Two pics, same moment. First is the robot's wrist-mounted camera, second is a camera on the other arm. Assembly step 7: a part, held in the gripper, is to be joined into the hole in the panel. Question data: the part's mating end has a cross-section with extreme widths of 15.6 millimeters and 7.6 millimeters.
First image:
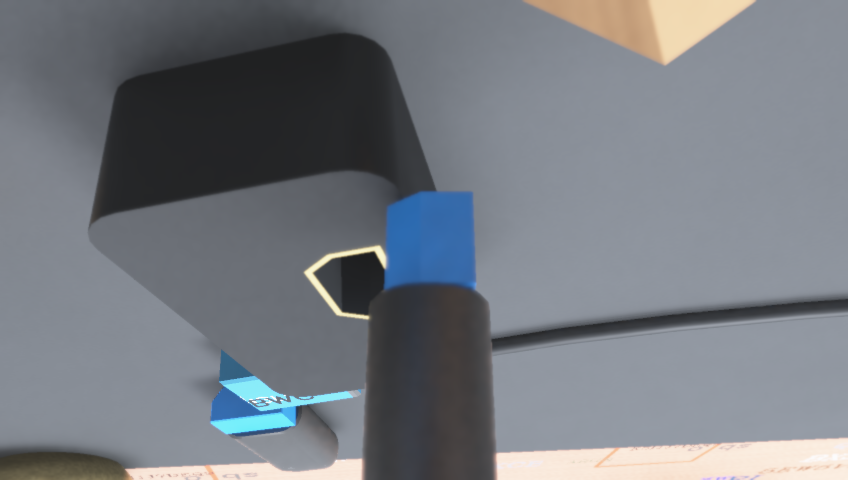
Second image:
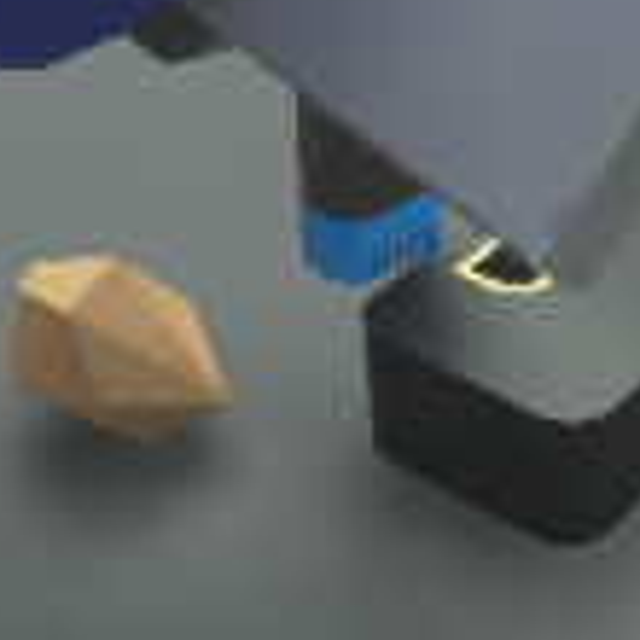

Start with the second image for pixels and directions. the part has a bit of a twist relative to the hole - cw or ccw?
cw

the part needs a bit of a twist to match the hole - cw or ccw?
ccw

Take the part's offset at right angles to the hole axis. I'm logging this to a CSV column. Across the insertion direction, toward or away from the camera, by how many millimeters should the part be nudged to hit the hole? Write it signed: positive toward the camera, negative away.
-4

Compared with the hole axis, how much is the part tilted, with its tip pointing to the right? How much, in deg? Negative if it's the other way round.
-4

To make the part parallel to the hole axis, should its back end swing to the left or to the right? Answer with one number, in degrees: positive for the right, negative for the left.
-4

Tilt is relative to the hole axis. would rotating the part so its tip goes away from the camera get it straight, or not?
no

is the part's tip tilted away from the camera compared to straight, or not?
yes

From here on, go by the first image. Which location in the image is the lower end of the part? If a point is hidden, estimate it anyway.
(429, 234)

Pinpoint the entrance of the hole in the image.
(360, 288)

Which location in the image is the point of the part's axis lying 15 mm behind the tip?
(429, 384)

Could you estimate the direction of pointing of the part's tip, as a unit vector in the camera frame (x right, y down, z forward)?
[0.00, -0.87, 0.50]

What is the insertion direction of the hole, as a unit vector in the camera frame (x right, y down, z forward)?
[-0.08, -0.86, 0.51]

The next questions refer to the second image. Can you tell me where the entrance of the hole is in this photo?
(537, 248)

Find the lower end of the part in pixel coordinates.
(381, 251)

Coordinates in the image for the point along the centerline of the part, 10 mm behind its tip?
(381, 175)

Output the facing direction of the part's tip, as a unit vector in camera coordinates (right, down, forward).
[-0.02, 0.70, 0.71]

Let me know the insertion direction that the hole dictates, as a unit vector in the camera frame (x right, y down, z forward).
[0.05, 0.74, 0.67]

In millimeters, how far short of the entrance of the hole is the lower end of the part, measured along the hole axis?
3 mm

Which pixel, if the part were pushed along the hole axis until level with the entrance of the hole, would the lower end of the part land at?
(382, 272)

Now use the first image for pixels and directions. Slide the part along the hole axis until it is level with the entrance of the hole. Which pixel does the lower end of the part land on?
(427, 210)
